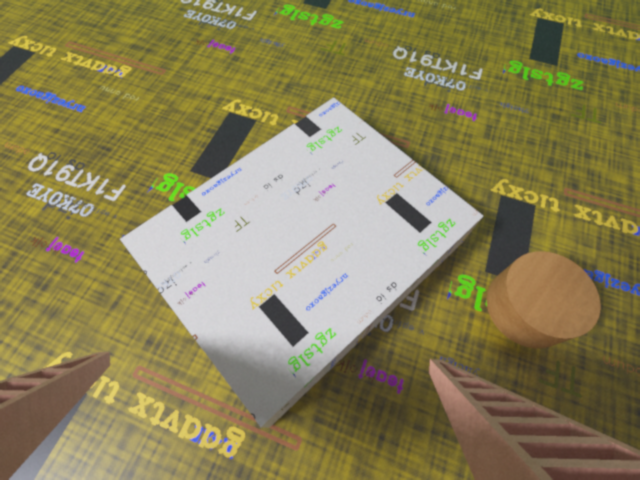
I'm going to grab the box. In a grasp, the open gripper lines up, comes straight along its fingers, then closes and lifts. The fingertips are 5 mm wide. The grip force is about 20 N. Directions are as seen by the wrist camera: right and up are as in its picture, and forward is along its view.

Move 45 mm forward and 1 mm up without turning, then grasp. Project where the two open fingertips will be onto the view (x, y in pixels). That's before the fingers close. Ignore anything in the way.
[163, 326] and [401, 331]

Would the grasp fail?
Yes

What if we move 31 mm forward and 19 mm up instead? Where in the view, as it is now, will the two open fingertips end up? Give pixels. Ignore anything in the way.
[150, 291] and [408, 297]

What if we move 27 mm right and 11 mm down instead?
[187, 391] and [507, 398]

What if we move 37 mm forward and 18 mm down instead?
[156, 372] and [405, 377]

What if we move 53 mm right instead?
[263, 358] and [583, 366]

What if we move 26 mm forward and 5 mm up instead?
[145, 326] and [411, 332]

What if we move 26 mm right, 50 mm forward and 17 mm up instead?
[223, 289] and [453, 294]
